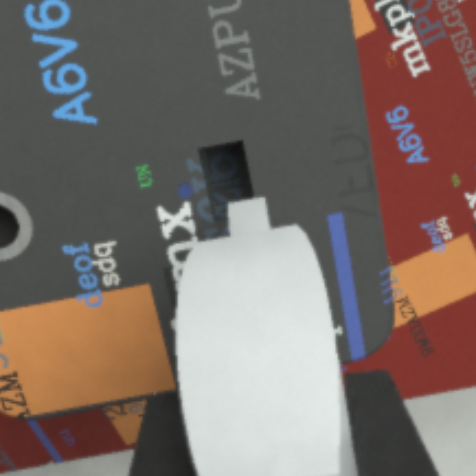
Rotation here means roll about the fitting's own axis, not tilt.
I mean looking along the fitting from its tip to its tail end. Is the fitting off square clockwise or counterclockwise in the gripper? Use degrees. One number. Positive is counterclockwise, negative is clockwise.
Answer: -4.8
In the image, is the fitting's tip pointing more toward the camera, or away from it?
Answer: away
